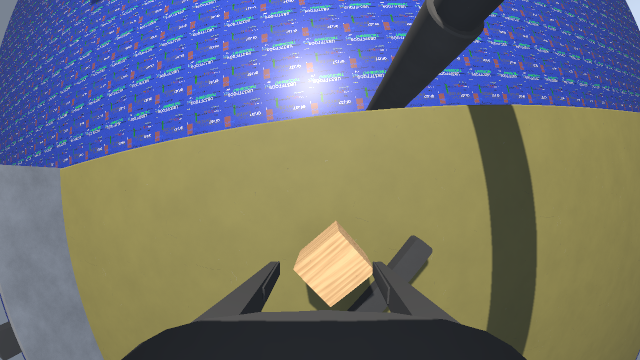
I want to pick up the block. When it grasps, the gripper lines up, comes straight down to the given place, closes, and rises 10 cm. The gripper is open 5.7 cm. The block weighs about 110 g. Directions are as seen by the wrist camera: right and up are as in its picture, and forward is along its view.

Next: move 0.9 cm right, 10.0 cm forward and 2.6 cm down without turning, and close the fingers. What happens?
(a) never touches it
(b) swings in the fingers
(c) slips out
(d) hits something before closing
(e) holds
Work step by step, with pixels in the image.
Open fingertips: (304, 259) and (361, 259)
Their height above the table: 3.6 cm
Way in: a finger hits the block at (366, 264).
Answer: d

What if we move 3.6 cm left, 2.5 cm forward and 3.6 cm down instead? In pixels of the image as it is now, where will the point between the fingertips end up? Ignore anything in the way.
(276, 301)

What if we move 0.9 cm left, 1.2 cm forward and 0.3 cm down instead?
(312, 266)
